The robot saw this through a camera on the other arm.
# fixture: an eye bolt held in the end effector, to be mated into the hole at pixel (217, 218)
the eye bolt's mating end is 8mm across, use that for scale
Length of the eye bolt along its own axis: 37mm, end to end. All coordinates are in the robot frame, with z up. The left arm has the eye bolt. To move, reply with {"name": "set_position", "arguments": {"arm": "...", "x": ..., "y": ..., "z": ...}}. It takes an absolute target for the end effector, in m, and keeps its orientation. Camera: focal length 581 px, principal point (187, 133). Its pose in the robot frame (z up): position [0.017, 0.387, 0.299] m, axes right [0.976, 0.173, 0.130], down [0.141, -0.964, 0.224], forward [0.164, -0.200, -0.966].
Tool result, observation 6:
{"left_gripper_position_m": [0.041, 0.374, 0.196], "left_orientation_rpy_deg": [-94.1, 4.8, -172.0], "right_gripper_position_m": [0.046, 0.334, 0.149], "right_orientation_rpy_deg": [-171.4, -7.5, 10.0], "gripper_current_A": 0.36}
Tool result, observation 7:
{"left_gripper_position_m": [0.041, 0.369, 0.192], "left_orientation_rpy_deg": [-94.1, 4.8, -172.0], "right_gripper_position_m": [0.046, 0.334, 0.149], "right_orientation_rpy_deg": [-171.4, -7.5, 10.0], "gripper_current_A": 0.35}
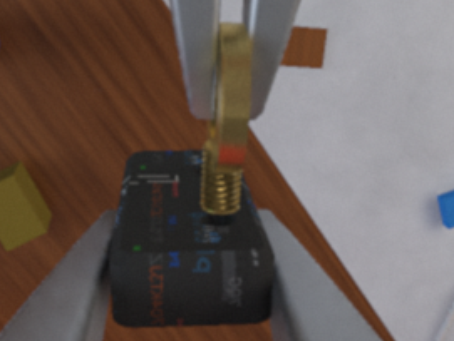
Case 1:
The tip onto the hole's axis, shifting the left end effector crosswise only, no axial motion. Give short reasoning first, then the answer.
Now at [0.041, 0.369, 0.192]
Move by [0.002, 0.001, -0.014]
x: 0.041 + 0.002 = 0.043
y: 0.369 + 0.001 = 0.370
z: 0.192 - 0.014 = 0.178
=> {"name": "set_position", "arguments": {"arm": "left", "x": 0.043, "y": 0.370, "z": 0.178}}
